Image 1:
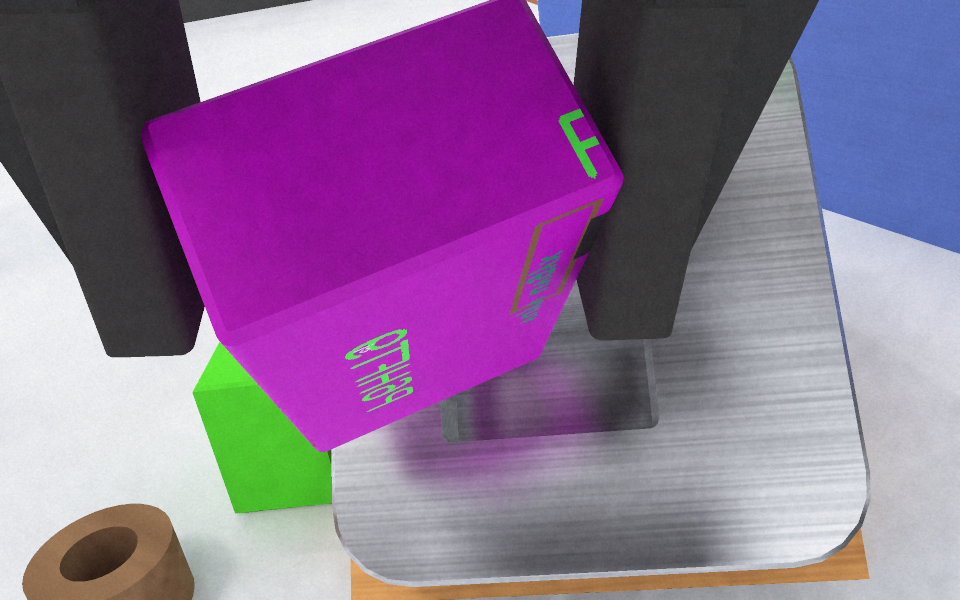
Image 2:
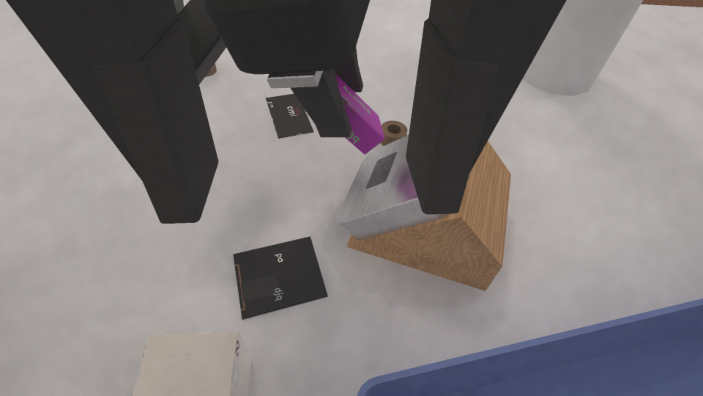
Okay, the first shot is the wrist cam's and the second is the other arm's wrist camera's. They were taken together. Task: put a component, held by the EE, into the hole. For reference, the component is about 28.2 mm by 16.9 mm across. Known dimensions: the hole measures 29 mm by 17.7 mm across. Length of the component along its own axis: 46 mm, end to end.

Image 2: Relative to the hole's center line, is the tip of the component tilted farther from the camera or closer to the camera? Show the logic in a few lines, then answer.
If it were straight, the component would be seen about 70° from end-on
It's seen about 61° from end-on
Its tail end leans 70 - 61 = 9° closer to the camera, so its tip points farther from the camera
Answer: farther
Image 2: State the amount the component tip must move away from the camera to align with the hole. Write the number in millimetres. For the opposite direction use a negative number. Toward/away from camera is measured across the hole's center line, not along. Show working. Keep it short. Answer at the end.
Image 2: tip at (372, 135), hole at (381, 170)
Image 1: tip at (404, 340), hole at (544, 370)
Let g be the gap along the axis, d the offset away from image 2's camera, and s the offset to the right in image 2
s ≈ 10.4 mm
In image 2 it looks 20.9 mm out along the axis: 0.91 g + 0.41 d - 0.01 s = 20.9
In image 1 it looks -14.5 mm across the axis (right is positive): -0.9 d - 0.43 s = -14.5
Solving: g = 18.1 mm, d = 11.1 mm
Answer: -11.1
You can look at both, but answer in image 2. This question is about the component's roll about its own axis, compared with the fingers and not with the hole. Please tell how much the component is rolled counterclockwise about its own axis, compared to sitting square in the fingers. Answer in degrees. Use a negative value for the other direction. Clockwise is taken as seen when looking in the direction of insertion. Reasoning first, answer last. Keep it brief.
Across its tip, its midline runs from (363, 142) to (381, 127)
Square in the fingers, that would run from (363, 139) to (381, 130)
So it's rolled about 22° counterclockwise
Answer: 22
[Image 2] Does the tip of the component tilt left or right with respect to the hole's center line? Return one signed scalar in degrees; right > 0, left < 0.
6
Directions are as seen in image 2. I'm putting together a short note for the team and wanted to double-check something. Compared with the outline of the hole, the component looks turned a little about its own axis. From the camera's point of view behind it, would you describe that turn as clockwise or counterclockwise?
Counterclockwise
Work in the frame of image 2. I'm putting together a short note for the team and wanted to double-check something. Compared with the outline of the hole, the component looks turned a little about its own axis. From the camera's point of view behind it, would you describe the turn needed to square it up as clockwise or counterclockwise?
Clockwise
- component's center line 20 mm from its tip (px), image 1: (398, 284)
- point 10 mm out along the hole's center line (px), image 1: (539, 353)
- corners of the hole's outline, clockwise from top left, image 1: (436, 316), (645, 298), (660, 427), (441, 443)
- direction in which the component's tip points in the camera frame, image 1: [-0.05, 0.31, 0.95]
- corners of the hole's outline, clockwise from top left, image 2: (377, 160), (397, 151), (385, 181), (364, 189)
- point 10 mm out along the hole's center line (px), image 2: (371, 159)
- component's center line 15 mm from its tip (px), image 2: (356, 120)
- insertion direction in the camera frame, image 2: [0.64, 0.65, 0.41]
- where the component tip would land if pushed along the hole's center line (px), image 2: (388, 154)
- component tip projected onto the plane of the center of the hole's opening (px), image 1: (434, 371)
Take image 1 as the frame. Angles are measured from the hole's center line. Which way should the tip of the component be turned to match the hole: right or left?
Right
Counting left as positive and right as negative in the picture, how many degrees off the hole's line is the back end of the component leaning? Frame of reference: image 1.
-11°
